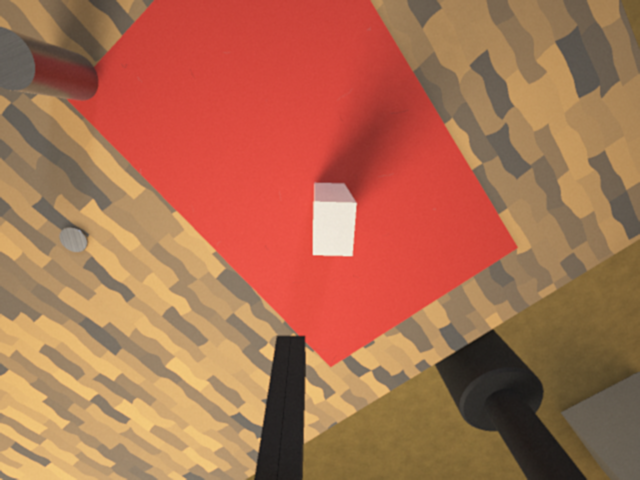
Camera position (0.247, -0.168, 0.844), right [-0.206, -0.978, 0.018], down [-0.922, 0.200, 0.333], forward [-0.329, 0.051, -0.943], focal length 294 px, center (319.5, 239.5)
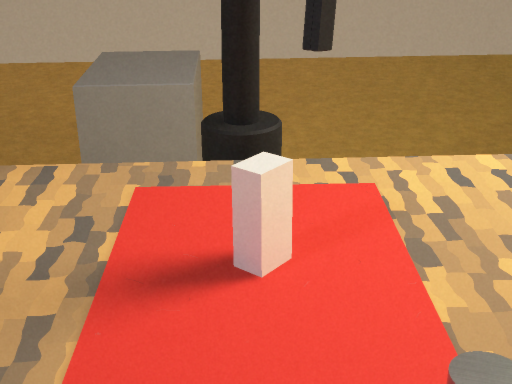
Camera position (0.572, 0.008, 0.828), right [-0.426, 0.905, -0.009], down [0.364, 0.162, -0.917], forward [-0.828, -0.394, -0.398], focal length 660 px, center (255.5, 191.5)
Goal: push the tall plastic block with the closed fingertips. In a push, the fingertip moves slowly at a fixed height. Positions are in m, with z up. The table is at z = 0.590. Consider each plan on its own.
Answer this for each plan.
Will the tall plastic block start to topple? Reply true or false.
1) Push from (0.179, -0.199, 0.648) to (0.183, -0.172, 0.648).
true
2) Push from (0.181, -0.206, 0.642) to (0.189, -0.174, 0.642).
true
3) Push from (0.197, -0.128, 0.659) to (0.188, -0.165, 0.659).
true
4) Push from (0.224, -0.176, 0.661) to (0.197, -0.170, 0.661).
true
